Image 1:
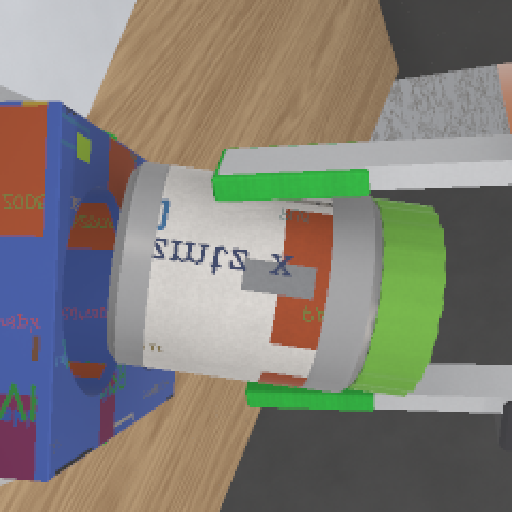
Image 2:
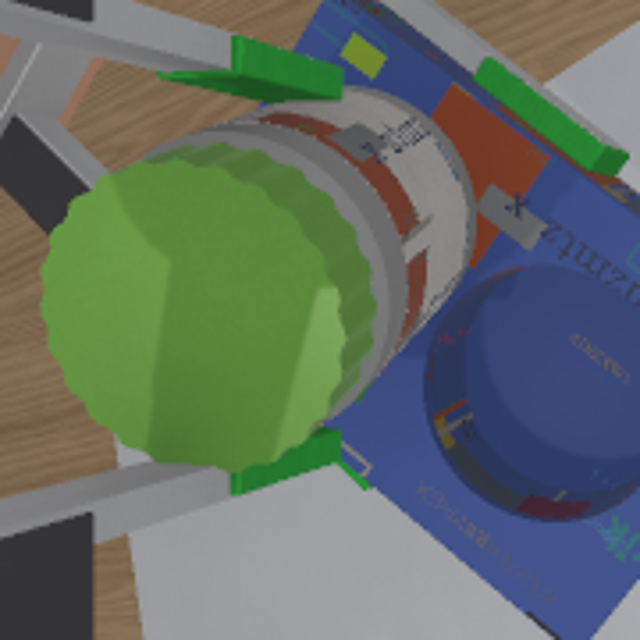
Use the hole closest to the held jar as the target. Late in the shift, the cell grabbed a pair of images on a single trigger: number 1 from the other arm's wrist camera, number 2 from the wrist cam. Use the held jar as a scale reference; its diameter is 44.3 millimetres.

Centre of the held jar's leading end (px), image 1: [123, 261]
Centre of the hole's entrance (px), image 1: [100, 291]
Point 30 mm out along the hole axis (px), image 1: [237, 295]
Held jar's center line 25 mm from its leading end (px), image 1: [236, 276]
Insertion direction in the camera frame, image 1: [-0.98, -0.03, 0.18]
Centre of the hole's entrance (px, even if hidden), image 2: [338, 231]
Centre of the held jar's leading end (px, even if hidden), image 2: [357, 210]
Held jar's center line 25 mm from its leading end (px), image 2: [304, 245]
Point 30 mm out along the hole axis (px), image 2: [255, 241]
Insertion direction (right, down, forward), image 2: [0.31, -0.10, 0.95]
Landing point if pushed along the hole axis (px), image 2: [367, 209]
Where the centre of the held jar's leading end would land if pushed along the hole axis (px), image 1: [105, 261]
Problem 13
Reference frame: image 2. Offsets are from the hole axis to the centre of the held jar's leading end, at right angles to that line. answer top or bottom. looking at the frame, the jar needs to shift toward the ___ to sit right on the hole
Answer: bottom
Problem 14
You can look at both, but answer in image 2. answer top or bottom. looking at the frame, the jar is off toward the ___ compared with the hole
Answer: top
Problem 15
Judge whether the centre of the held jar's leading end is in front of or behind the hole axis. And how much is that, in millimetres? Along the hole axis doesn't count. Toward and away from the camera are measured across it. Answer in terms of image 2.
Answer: 6.2 mm in front
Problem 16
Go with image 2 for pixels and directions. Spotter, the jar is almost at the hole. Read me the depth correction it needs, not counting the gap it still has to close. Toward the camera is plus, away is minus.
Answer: -6.2 mm
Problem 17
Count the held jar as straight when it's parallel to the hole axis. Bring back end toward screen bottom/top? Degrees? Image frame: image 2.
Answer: Toward screen top, 11°
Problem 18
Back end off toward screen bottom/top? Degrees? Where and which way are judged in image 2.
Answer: Toward screen bottom, 11°
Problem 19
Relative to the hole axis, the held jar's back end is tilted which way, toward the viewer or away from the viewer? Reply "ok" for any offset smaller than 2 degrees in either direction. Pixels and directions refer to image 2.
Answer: Toward
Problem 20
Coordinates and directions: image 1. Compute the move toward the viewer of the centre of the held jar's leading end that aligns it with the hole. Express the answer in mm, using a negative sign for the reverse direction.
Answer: +2.4
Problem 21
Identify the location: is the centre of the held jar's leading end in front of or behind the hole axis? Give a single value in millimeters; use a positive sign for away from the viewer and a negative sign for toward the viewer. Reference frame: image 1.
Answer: +2.4
